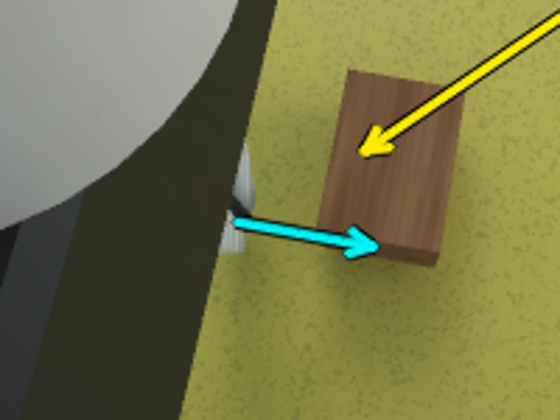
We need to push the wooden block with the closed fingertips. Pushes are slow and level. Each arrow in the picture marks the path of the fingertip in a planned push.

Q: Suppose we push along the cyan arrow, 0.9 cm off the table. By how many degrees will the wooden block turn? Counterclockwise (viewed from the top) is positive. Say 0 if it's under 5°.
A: 32
